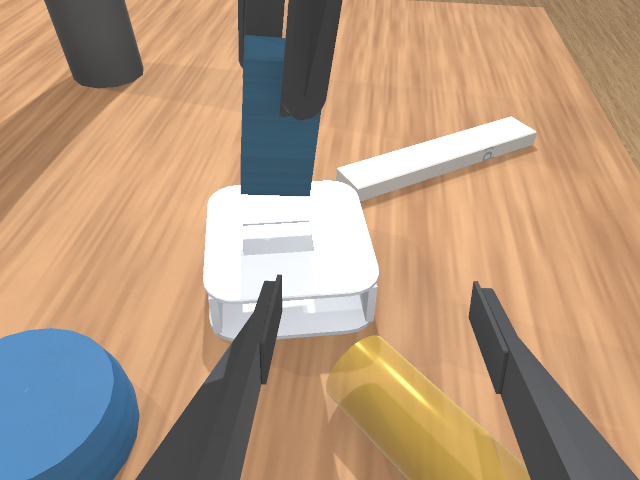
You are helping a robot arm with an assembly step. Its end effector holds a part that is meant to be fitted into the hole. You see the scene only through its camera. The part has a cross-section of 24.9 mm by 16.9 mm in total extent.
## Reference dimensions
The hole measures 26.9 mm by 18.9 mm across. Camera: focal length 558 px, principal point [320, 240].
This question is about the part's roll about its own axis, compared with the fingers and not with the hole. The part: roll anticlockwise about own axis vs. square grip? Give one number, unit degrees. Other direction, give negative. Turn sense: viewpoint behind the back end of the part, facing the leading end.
-26
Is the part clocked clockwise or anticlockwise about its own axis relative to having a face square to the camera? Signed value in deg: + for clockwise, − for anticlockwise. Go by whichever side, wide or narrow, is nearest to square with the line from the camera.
-5
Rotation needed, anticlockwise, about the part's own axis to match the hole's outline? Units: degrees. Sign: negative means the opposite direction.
1
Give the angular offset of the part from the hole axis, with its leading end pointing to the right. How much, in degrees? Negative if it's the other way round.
-6
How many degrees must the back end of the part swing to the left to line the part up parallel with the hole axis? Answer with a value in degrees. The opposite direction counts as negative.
6
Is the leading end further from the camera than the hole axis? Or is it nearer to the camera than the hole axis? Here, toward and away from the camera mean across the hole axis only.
further
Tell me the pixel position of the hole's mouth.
[277, 235]
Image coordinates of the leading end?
[274, 183]
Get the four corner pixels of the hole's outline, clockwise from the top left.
[242, 222], [309, 218], [314, 249], [243, 253]
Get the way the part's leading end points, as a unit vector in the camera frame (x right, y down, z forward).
[-0.12, 0.75, 0.66]
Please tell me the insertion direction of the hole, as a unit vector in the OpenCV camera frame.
[-0.02, 0.76, 0.65]
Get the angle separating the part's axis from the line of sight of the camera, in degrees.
54°
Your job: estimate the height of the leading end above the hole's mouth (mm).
21.8 mm
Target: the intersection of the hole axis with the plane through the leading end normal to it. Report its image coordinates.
[275, 189]
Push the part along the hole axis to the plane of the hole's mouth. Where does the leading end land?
[276, 228]
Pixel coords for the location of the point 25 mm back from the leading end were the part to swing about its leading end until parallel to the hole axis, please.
[271, 122]
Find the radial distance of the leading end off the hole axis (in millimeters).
4.2 mm
